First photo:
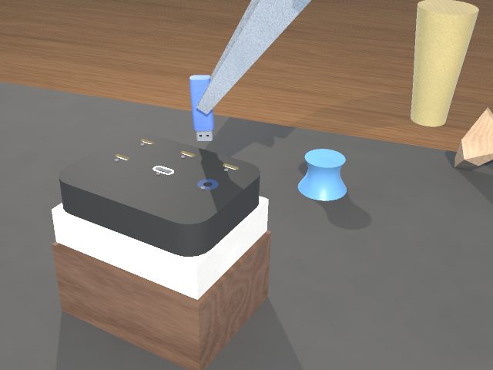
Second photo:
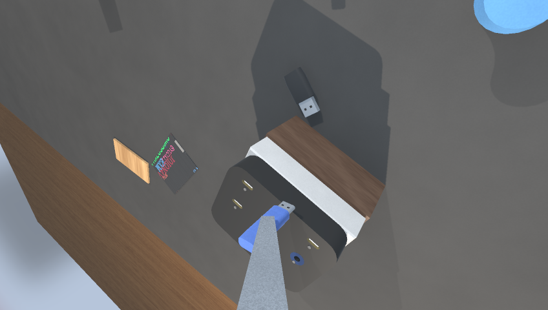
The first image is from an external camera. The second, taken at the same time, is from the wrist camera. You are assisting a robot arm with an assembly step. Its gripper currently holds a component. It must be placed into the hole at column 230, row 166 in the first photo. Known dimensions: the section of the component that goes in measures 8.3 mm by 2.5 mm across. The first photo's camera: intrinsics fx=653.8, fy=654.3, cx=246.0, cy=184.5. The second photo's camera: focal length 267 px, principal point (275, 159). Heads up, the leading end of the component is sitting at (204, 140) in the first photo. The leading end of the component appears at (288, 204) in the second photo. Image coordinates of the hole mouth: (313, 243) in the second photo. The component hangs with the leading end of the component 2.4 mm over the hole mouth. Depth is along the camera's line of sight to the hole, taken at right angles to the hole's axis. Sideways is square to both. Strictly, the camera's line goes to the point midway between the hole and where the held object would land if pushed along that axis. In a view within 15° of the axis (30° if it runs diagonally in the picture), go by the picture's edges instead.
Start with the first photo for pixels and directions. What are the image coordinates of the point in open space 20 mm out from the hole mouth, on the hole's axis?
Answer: (231, 129)
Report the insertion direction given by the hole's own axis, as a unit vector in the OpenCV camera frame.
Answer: [-0.02, 0.87, 0.50]
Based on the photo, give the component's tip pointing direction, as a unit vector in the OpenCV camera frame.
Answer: [0.04, 0.86, 0.51]
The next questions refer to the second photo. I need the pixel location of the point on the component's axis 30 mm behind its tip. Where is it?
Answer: (253, 239)
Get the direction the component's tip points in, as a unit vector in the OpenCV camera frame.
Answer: [0.59, -0.41, 0.70]
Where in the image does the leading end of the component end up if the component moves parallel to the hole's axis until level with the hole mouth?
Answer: (291, 202)
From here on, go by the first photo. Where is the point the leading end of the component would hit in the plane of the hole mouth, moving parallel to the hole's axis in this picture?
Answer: (204, 144)
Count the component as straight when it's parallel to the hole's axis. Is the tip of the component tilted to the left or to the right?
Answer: The tip is tilted to the right.
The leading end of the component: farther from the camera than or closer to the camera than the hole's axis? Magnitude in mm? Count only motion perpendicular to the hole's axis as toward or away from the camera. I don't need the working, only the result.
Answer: farther, 24.1 mm
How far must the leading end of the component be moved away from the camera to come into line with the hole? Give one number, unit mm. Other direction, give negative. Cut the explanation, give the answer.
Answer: -24.1
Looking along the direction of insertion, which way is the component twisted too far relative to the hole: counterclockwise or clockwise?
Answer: counterclockwise
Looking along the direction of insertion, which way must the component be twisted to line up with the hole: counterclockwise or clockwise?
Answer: clockwise
